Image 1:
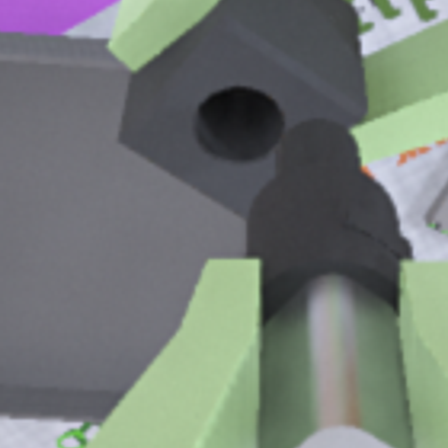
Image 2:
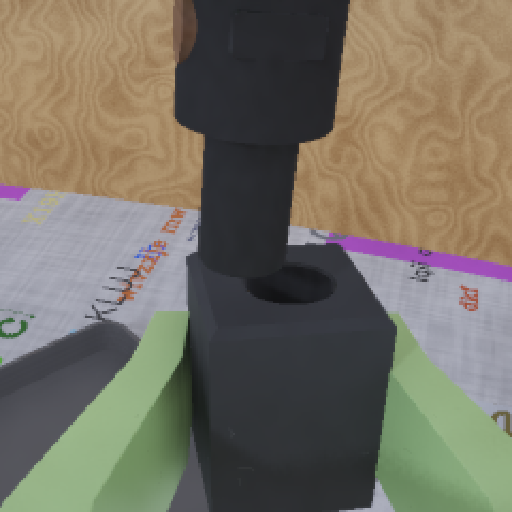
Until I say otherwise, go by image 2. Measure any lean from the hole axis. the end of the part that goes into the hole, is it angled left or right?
left
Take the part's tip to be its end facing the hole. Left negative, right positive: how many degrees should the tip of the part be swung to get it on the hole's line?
4°
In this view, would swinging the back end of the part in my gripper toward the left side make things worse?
No
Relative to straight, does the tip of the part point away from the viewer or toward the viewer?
away
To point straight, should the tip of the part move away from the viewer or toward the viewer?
toward
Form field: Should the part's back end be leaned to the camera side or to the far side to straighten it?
The back end should be leaned 4° to the far side.
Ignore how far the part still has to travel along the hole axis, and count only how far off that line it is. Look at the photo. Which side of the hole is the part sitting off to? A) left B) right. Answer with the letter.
A
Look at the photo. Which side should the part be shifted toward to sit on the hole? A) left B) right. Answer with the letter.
B
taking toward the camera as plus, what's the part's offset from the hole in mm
+10.2 mm
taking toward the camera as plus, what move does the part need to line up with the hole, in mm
-10.2 mm
